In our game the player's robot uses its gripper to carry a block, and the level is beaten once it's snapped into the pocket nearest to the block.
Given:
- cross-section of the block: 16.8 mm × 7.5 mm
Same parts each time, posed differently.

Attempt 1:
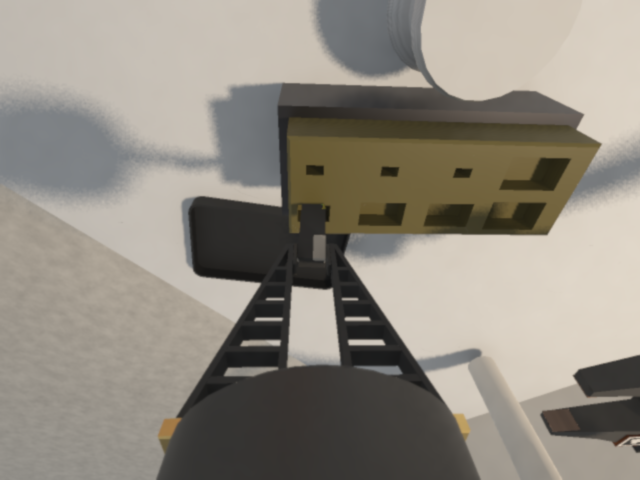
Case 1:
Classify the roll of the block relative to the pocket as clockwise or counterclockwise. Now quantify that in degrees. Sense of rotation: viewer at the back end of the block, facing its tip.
0.0°
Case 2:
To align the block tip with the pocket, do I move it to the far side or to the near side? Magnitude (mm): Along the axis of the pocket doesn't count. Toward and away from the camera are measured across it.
Far side, 6 mm
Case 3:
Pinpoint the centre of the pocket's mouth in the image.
[313, 213]
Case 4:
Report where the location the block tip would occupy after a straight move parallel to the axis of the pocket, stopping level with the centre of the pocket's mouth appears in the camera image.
[313, 207]

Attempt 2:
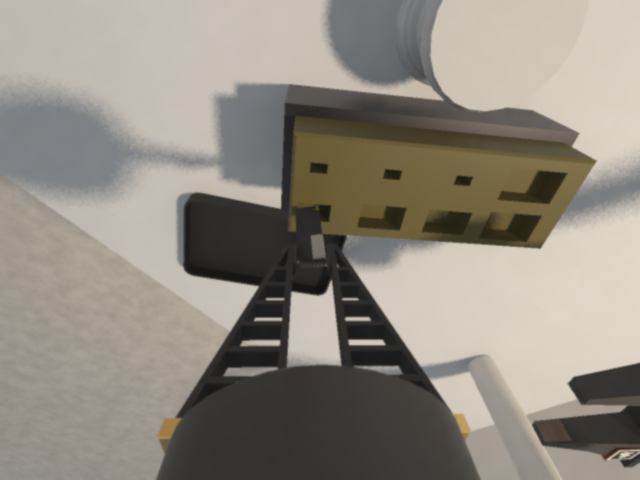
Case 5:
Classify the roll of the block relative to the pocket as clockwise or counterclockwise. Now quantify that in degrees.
Counterclockwise, 11.9°
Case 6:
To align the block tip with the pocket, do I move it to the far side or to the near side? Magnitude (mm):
Far side, 2 mm
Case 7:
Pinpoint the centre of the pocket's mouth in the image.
[314, 212]
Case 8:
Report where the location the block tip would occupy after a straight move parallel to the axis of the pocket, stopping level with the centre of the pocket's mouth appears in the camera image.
[307, 210]

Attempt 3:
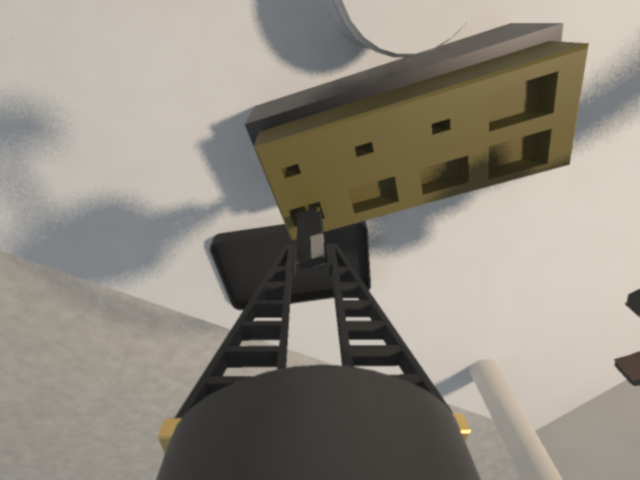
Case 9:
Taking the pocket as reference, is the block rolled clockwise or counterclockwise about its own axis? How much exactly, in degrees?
0.0°
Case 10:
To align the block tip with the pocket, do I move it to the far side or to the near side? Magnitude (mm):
Far side, 1 mm
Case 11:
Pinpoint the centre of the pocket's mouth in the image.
[306, 214]
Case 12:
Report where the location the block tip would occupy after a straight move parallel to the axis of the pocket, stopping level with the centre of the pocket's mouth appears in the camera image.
[309, 213]
